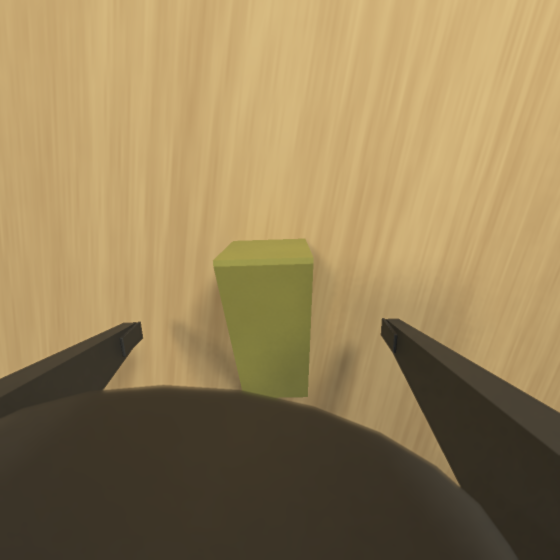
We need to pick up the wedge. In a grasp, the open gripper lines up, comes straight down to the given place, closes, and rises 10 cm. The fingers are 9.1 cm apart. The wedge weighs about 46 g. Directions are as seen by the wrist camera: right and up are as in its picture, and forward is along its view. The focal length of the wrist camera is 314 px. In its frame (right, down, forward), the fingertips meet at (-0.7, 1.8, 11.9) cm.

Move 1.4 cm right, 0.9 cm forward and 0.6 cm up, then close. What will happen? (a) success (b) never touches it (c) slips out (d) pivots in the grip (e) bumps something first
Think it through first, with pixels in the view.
Open fingertips: (185, 312) and (408, 308)
Their height above the table: 1.4 cm
Way in: clear.
The fingers overlap it by 1.5 cm from their tips.
Width at the pads: 3.0 cm
Once gripped, the pads press on it head-on.
Weight: about 46 g
Center of mass: (270, 310), 0.0 cm horizontally from the middle of where it's gripped
The pads can hold that.
Answer: a
